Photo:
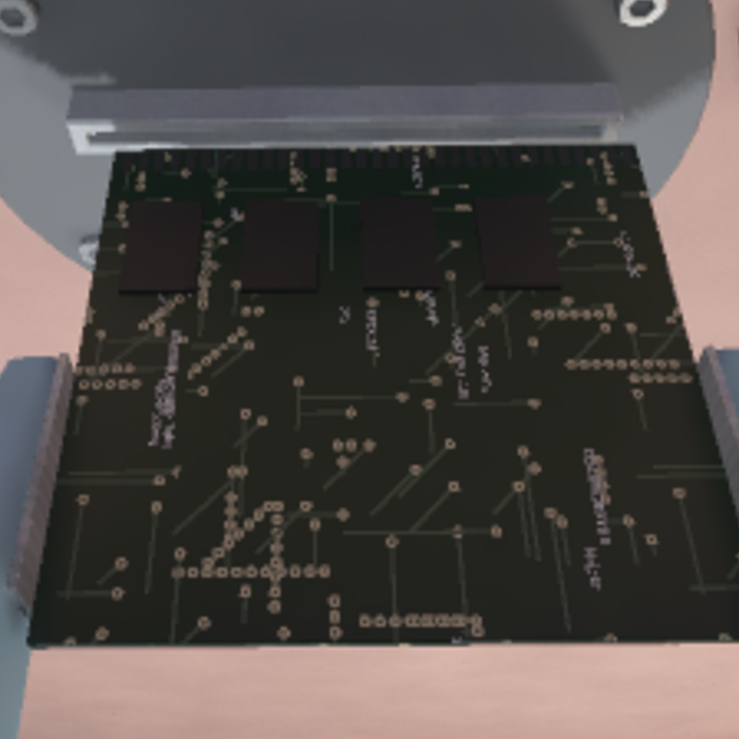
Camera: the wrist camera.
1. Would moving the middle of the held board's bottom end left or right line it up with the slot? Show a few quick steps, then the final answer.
Leading end at [373, 149], slot at [344, 136]
Gap along the axis ≈ 1.9 mm
Pushed straight in, it lands at [373, 139]
Its miss has a component of 29.3 px right
Scale that way ≈ 7.6 px/mm
Offset = 29.3 / 7.6 = 3.9 mm
Final answer: Left

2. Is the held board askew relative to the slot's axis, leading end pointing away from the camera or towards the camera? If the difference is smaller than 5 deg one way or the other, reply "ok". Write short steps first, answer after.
If it were straight, the held board would be seen about 47° from end-on
It's seen about 47° from end-on
Its rear end leans 47 - 47 = 0°
Final answer: ok

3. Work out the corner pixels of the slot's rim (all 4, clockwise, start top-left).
[92, 134], [597, 127], [594, 138], [95, 144]

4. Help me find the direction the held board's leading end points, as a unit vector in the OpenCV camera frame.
[0.00, -0.81, 0.59]

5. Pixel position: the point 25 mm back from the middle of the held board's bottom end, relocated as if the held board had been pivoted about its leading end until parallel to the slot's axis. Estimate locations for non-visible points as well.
[381, 308]

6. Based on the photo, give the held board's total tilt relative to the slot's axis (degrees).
0 deg
